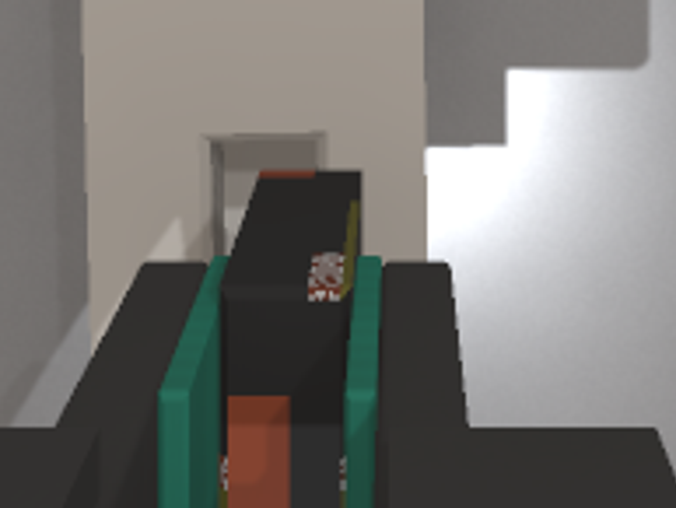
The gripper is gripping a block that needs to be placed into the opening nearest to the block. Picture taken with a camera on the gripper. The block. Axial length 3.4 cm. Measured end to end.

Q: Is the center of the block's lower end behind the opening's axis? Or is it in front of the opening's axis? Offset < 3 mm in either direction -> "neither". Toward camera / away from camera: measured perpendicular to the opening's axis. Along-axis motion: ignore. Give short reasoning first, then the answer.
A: Leading end at [312, 277], opening at [265, 252]
Gap along the axis ≈ 10.6 mm
Pushed straight in, it lands at [316, 241]
Its miss has a component of 19.9 px toward the viewer
Scale that way ≈ 8.33 px/mm
Offset = 19.9 / 8.33 = 2.4 mm
Final answer: neither

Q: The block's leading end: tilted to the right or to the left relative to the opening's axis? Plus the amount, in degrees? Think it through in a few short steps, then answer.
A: Leading end at [312, 277]
30 mm back along its center line: [288, 412]
If it were straight, that would be at [292, 420]
The difference has a component of 5.8 px to the left
At about 11.52 px/mm, that's 5.8 / 11.52 = 0.5 mm
Its rear end leans asin(0.5 / 30) = 1° that way, so its leading end points to the right
Final answer: Right, 1 deg

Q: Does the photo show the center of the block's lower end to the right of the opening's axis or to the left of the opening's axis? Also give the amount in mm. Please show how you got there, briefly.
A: Leading end at [312, 277], opening at [265, 252]
Gap along the axis ≈ 10.6 mm
Pushed straight in, it lands at [316, 241]
Its miss has a component of 48.8 px to the right
Scale that way ≈ 8.4 px/mm
Offset = 48.8 / 8.4 = 5.8 mm
Final answer: Right, 5.8 mm

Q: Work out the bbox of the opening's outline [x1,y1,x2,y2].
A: [209, 142, 321, 361]
